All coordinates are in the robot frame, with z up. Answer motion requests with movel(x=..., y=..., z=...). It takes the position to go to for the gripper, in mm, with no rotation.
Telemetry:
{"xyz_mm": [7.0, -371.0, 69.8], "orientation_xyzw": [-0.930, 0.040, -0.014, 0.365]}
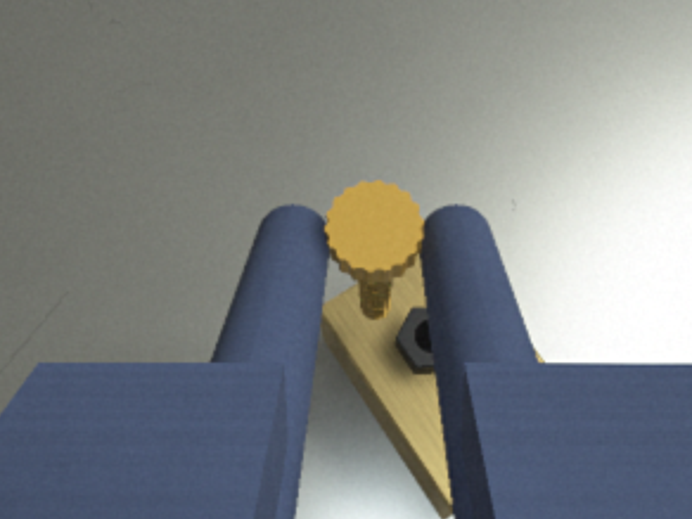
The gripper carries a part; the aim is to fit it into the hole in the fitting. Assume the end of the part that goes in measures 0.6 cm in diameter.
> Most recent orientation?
[-0.930, 0.040, -0.014, 0.365]

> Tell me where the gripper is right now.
[7.0, -371.0, 69.8]
